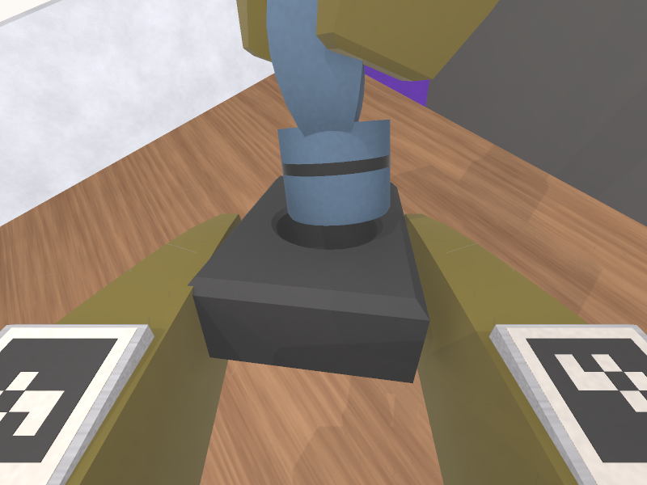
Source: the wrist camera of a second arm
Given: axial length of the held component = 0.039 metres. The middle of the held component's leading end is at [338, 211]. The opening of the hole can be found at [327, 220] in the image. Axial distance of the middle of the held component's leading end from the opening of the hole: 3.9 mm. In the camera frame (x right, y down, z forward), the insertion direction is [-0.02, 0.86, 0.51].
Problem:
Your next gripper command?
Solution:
Swing the held component's tail end 6° right and 9° closer to the camera, pivoting on its leading end. Shift the held component 2.3 mm left and 3.4 mm farther from the camera. Then slide it straight in.
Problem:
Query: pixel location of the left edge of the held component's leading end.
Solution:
[291, 214]
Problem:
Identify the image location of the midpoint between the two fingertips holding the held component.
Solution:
[317, 66]
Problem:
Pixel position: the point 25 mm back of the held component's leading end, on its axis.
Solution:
[329, 67]
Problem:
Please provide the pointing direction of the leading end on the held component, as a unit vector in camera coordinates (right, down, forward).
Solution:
[0.08, 0.93, 0.35]
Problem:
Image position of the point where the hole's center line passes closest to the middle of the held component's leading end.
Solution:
[327, 204]
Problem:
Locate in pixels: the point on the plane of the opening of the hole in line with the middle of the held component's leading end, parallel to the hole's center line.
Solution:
[337, 228]
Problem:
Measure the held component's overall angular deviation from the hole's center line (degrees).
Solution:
11°
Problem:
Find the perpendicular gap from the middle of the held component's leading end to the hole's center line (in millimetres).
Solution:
4.1 mm
